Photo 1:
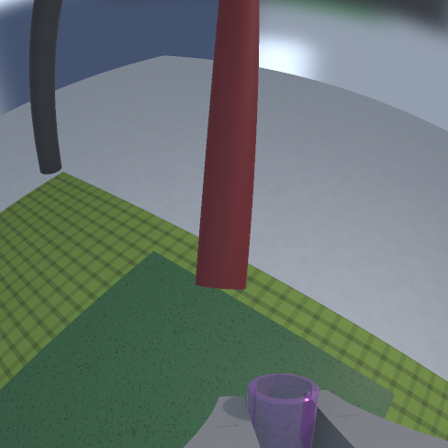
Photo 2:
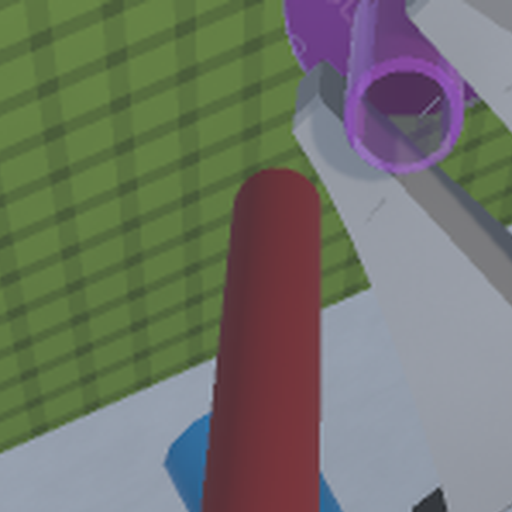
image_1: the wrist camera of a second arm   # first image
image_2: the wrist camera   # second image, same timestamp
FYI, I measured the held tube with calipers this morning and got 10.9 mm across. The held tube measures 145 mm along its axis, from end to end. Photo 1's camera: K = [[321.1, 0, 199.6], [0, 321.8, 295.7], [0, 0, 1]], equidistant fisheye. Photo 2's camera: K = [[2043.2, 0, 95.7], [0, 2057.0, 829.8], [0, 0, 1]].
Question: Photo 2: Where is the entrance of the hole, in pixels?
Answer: x=403, y=118
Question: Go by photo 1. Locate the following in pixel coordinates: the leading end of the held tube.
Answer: x=220, y=286
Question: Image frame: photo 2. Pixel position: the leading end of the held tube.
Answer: x=277, y=212
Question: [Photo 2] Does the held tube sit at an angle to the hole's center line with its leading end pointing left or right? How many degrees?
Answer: 2° left
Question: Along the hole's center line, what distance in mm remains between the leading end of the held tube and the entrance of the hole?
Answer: 20.1 mm
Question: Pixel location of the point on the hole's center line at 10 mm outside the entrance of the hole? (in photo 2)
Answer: x=401, y=151
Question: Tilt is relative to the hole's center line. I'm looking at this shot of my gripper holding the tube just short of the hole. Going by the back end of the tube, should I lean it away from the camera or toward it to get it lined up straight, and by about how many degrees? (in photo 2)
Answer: Away from the camera, 6°
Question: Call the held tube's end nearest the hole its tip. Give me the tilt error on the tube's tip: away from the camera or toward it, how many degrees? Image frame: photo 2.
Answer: Away from the camera, 6°
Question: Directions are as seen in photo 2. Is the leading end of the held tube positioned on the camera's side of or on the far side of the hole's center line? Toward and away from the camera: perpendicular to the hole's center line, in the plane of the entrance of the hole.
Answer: Far side
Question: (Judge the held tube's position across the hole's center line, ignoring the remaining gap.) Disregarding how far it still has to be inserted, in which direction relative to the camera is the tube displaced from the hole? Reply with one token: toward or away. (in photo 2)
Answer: away
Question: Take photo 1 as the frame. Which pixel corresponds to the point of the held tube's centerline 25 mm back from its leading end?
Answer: x=229, y=172
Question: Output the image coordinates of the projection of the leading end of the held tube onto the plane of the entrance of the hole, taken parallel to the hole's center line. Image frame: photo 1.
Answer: x=221, y=374
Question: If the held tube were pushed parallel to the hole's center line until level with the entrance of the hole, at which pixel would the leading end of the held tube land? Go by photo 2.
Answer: x=287, y=142
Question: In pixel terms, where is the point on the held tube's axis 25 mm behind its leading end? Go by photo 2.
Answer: x=272, y=291
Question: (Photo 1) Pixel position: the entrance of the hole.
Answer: x=283, y=386
